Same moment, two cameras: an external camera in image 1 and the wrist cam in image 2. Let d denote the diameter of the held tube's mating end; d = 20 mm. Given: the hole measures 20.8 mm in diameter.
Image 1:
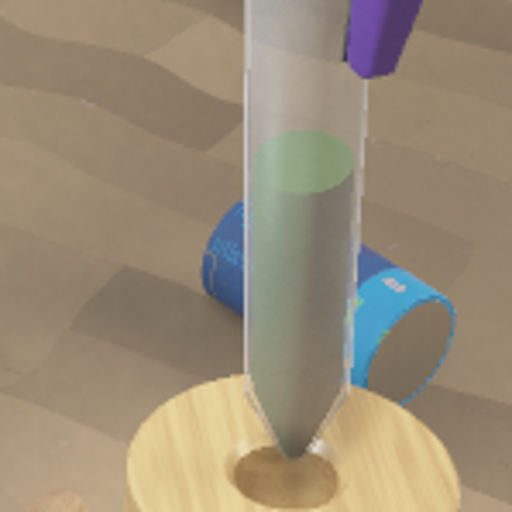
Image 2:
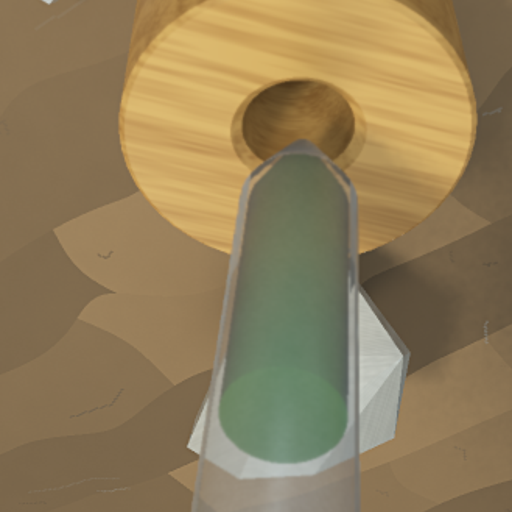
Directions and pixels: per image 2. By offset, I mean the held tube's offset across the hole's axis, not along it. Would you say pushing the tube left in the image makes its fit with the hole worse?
No
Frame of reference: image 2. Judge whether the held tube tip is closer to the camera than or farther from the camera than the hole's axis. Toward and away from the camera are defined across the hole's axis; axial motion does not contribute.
Farther
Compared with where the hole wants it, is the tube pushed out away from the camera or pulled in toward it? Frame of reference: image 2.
Pushed out
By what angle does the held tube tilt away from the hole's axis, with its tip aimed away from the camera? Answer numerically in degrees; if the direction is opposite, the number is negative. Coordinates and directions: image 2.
9
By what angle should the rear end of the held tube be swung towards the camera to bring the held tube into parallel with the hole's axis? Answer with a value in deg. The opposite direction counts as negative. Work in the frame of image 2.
-9
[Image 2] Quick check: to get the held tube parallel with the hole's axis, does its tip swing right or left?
Left
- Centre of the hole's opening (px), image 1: (287, 470)
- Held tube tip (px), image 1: (294, 453)
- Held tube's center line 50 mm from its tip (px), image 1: (301, 249)
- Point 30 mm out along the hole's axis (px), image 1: (306, 342)
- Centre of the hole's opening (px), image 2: (298, 133)
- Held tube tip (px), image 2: (302, 150)
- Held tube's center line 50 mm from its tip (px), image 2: (289, 325)
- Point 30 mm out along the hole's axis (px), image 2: (302, 247)
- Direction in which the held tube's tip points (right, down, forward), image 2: [0.08, -0.52, 0.85]
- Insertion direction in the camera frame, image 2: [0.02, -0.64, 0.77]
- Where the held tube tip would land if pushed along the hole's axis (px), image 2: (302, 139)
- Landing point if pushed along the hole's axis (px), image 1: (292, 466)
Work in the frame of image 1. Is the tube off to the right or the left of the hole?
It's off to the right.
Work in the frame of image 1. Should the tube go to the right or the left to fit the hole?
It should go to the left.
